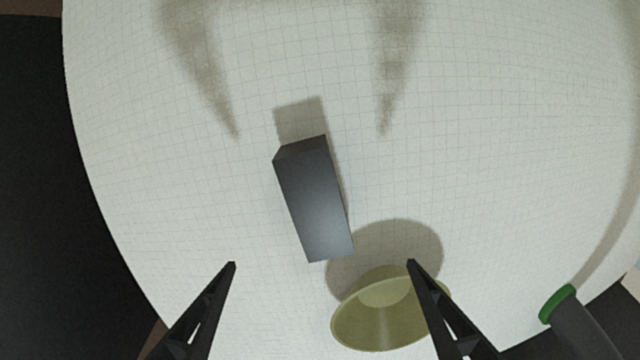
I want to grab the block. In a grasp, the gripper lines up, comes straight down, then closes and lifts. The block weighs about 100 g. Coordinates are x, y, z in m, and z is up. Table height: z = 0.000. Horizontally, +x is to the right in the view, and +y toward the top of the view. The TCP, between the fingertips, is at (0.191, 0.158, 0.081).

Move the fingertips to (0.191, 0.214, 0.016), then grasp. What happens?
A finger catches its edge, and pushes it aside.

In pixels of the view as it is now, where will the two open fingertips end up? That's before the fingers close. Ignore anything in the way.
(252, 139) and (388, 137)

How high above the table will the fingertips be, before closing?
0.016 m
